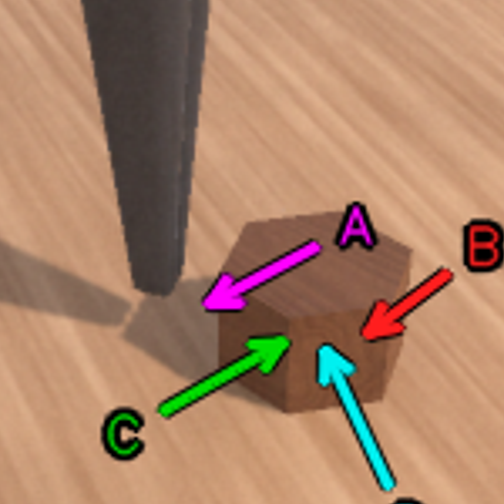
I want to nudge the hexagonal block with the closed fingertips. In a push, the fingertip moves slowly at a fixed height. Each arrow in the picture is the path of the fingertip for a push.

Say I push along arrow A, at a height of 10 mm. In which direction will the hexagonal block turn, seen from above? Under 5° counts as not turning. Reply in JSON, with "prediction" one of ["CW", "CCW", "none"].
{"prediction": "CCW"}
